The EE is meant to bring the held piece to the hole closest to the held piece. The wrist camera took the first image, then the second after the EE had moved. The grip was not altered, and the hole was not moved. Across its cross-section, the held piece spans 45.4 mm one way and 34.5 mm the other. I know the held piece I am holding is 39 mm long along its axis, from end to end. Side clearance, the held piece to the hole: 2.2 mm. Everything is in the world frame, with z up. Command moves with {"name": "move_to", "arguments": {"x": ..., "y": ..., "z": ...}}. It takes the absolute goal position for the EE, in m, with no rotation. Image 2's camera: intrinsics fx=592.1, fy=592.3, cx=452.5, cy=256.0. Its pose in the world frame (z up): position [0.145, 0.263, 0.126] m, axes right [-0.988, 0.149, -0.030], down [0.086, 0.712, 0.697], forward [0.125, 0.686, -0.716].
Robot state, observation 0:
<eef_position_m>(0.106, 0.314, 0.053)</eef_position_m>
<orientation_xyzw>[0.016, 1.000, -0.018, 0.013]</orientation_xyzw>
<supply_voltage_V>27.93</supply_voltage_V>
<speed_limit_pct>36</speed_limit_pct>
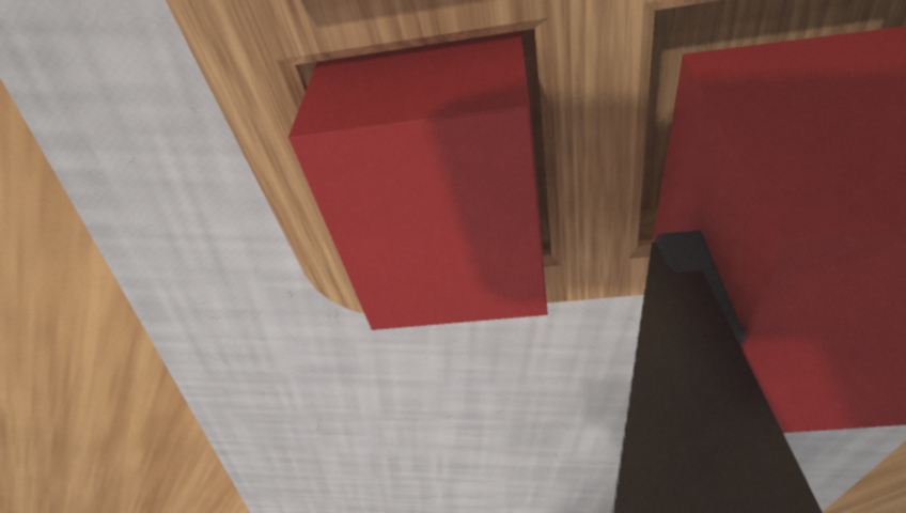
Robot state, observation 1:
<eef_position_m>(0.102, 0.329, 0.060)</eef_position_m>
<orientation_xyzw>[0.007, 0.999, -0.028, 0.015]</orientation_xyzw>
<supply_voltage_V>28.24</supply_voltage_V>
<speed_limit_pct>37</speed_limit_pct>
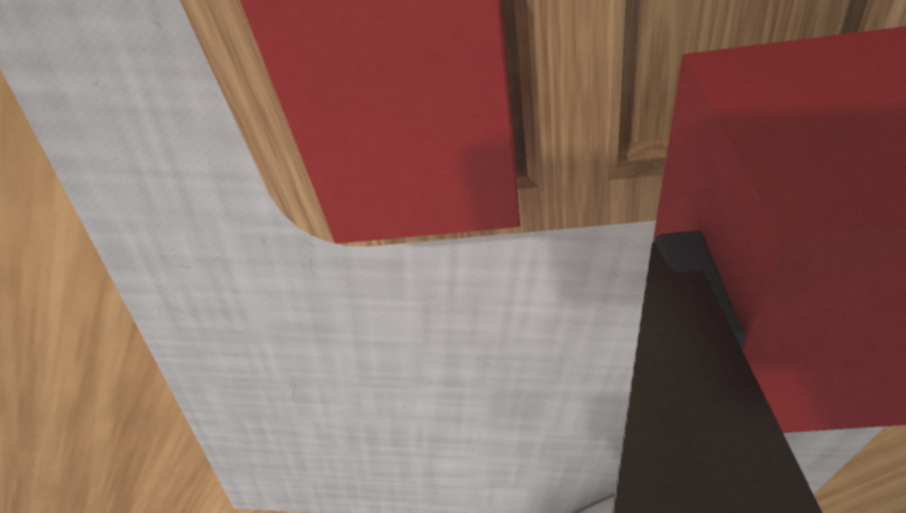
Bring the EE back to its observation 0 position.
{"name": "move_to", "arguments": {"x": 0.106, "y": 0.314, "z": 0.053}}
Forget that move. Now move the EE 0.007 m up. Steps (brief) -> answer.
Now at (0.102, 0.329, 0.060)
Move by (0.000, 0.000, 0.007)
x: 0.102 + 0.000 = 0.102
y: 0.329 + 0.000 = 0.329
z: 0.060 + 0.007 = 0.067
So: {"name": "move_to", "arguments": {"x": 0.102, "y": 0.329, "z": 0.067}}
